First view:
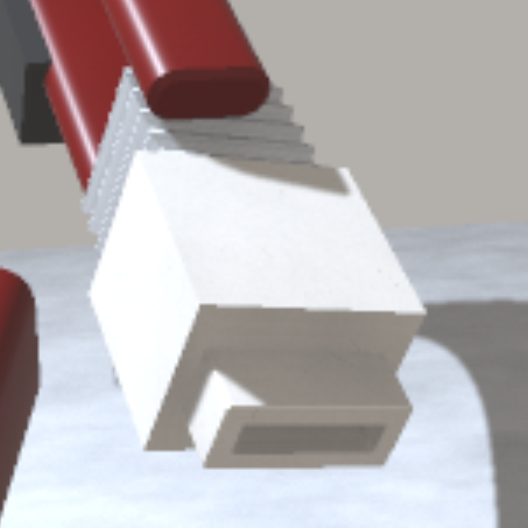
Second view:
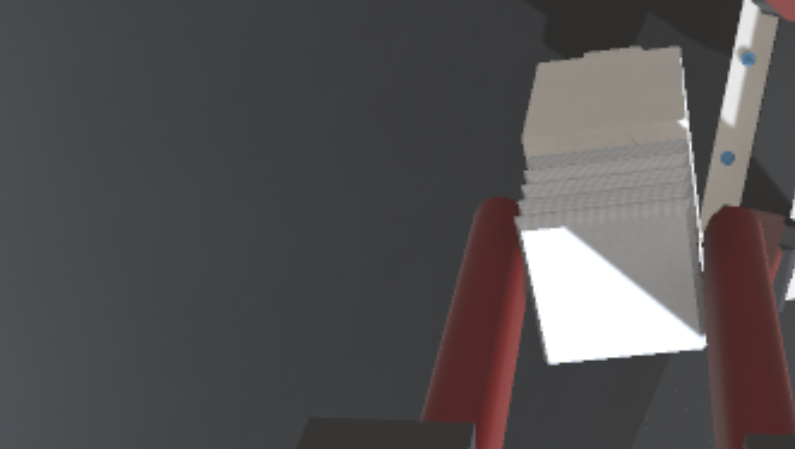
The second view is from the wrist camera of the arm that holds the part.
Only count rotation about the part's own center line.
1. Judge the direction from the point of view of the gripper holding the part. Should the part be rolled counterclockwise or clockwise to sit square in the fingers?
clockwise
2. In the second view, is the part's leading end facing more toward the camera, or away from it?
away
